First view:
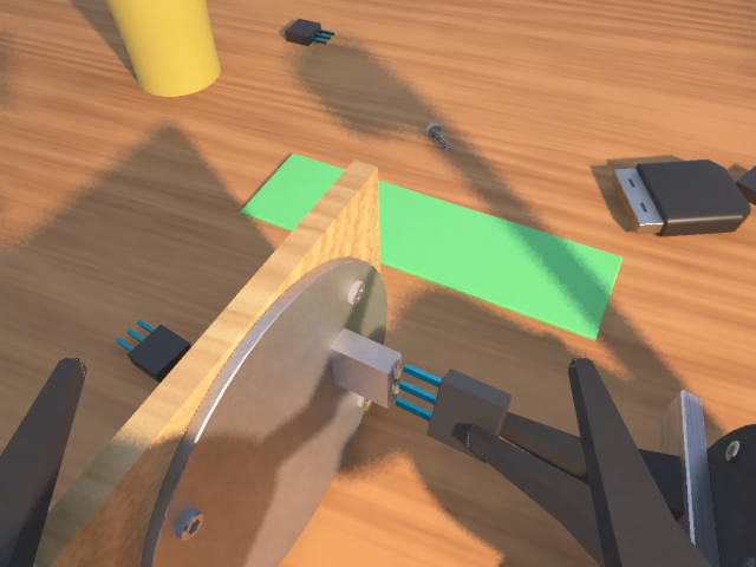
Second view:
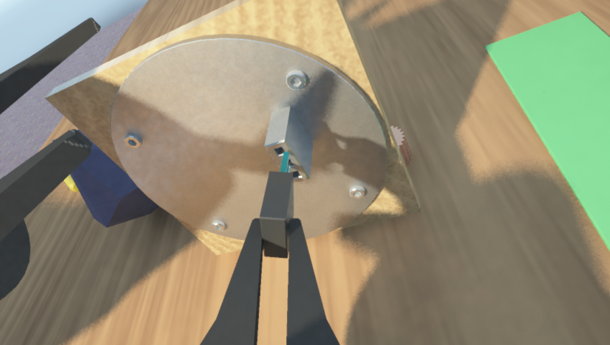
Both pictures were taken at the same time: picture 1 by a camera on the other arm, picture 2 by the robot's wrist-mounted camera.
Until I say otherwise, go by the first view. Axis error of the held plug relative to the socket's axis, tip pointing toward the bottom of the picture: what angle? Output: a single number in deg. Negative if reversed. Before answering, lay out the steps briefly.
Tip at [400, 384]
20 mm back along its center line: [477, 419]
If it were straight, that would be at [477, 420]
The difference has a component of 0.3 px toward the top of the picture
At about 4.36 px/mm, that's 0.3 / 4.36 = 0.1 mm
Its rear end leans asin(0.1 / 20) = 0° that way
So: 0
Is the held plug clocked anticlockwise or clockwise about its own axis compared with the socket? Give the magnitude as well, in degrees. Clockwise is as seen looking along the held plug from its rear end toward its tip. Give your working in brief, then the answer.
Across its tip, its midline runs from [396, 403] to [405, 365]
Matched to the socket, that would run from [400, 396] to [400, 371]
So it's rolled about 25° clockwise
So: 25° clockwise
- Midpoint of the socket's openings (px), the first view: [395, 382]
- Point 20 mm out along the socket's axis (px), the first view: [471, 417]
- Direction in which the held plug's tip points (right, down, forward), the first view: [-0.87, -0.35, 0.35]
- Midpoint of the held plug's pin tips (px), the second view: [287, 166]
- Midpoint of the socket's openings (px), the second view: [287, 163]
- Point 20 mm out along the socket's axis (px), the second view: [279, 218]
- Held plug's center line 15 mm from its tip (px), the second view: [280, 206]
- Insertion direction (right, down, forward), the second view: [0.07, -0.71, 0.70]
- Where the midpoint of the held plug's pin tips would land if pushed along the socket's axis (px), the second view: [287, 163]
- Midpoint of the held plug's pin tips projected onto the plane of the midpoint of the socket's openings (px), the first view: [395, 382]
